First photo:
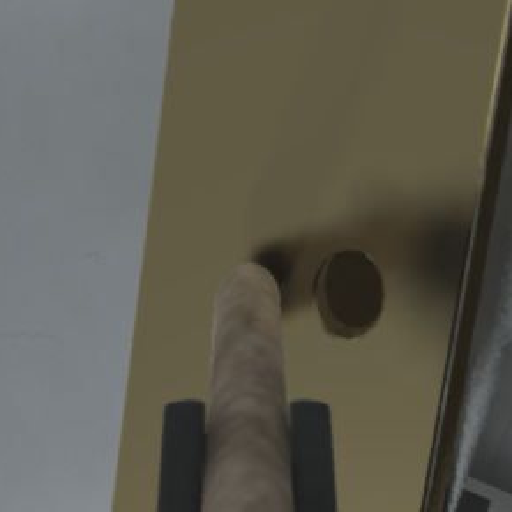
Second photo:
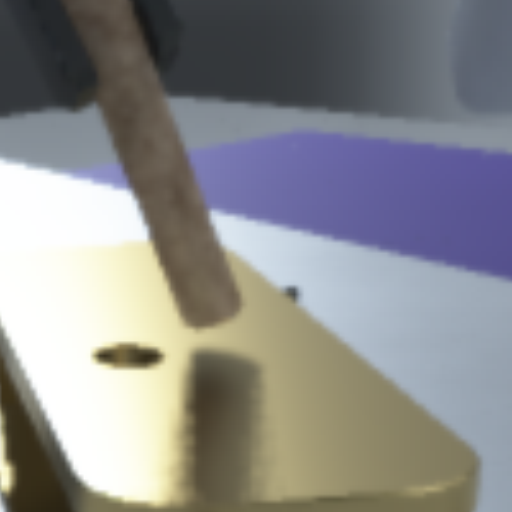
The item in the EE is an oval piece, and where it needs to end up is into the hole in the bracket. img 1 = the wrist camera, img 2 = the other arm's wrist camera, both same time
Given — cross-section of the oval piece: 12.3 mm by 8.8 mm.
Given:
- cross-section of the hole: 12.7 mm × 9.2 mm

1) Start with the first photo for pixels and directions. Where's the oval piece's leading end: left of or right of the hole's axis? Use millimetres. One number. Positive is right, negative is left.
-13
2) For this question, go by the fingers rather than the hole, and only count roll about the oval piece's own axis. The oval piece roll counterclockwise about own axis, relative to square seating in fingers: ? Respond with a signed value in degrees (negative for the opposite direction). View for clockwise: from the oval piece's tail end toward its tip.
-8
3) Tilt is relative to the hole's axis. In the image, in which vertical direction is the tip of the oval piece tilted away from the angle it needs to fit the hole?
Up
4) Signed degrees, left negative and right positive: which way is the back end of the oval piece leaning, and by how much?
+19°
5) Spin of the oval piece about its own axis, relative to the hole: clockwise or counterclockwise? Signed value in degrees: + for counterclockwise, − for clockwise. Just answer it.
-1
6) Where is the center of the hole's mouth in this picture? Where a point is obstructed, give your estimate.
[348, 295]
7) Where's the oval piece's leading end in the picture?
[247, 304]
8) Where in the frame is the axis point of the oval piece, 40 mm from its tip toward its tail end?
[247, 465]
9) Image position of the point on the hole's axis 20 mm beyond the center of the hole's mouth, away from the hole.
[305, 348]
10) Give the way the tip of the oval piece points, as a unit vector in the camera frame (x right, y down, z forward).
[0.00, -0.19, 0.98]
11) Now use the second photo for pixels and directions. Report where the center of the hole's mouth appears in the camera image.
[127, 356]
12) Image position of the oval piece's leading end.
[213, 314]
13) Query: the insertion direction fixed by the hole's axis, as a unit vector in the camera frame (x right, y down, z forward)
[0.03, 0.97, 0.25]
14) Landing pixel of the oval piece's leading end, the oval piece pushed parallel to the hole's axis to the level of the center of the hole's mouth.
[213, 344]
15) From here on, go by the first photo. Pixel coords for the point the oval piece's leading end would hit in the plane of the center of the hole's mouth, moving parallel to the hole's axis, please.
[257, 294]
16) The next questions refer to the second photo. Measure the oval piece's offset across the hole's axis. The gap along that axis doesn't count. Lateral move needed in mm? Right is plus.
-12 mm
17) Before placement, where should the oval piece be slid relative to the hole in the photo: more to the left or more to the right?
It should be slid more to the left.
